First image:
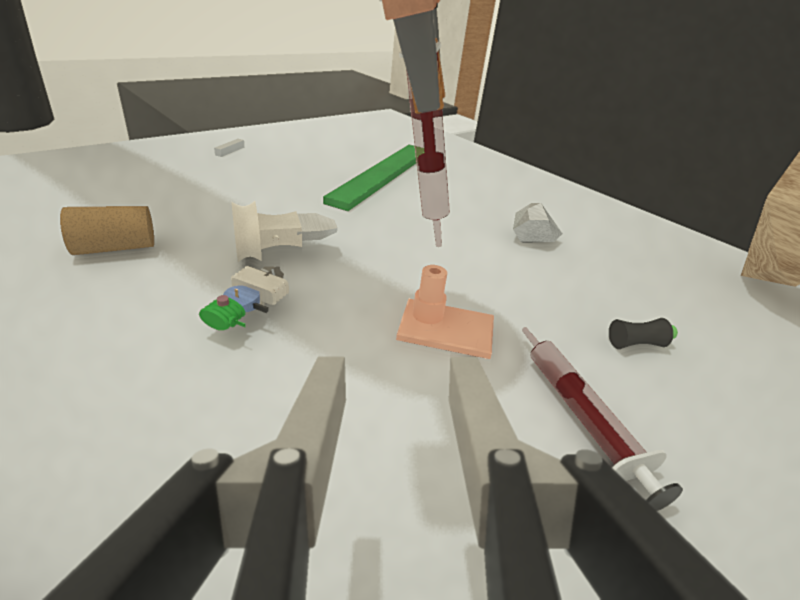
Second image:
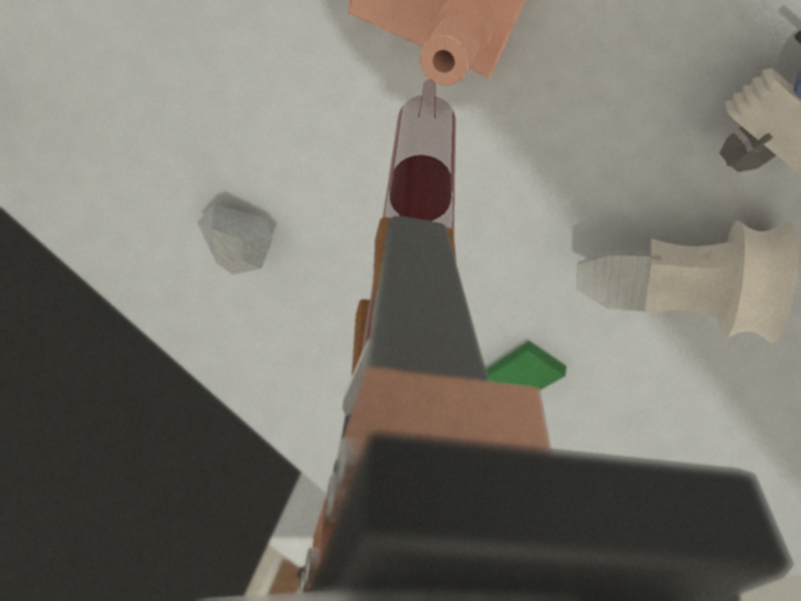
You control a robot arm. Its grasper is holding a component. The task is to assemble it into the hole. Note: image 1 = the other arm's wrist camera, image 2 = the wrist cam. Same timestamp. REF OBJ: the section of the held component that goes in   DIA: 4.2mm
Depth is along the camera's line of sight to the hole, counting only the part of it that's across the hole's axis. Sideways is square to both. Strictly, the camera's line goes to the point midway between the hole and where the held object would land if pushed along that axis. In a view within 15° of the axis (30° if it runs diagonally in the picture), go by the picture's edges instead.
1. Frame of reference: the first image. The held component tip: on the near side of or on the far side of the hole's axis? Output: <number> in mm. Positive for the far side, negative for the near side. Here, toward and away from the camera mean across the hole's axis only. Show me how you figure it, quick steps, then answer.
The first image: tip at (438, 245), hole at (435, 270)
The second image: tip at (429, 85), hole at (443, 61)
Let g be the gap along the axis, d the offset away from the first image's camera, and s the offset to the right in the first image
s ≈ -0.1 mm
In the first image it looks 13.5 mm out along the axis: 0.86 g + 0.52 d = 13.5
In the second image it looks 6.7 mm out along the axis: 0.43 g + 0.88 d + 0.21 s = 6.7
Solving: g = 15.7 mm, d = 0.0 mm
So: 0.0
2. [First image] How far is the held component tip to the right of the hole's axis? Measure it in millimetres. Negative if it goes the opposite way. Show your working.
Tip at (438, 245), hole at (435, 270)
Gap along the axis ≈ 15.8 mm
Pushed straight in, it lands at (434, 271)
Its miss has a component of 0.2 px left
Scale that way ≈ 1.82 px/mm
Offset = 0.2 / 1.82 = 0.1 mm
So: -0.1
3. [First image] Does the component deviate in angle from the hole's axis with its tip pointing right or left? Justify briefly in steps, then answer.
Tip at (438, 245)
50 mm back along its center line: (430, 152)
If it were straight, that would be at (454, 152)
The difference has a component of 23.7 px left
At about 2.12 px/mm, that's 23.7 / 2.12 = 11.2 mm
Its tail end leans asin(11.2 / 50) = 13° that way, so its tip points right
So: right
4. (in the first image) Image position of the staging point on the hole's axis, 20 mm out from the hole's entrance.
(440, 238)
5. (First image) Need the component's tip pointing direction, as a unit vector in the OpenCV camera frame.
[0.13, 0.82, 0.56]
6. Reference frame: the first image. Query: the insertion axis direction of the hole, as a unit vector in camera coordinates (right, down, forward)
[-0.10, 0.81, 0.57]
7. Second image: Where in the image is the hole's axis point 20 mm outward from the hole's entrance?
(424, 92)
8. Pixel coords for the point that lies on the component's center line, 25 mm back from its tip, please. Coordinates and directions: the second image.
(425, 136)
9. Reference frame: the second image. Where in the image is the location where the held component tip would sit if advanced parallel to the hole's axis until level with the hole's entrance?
(444, 61)
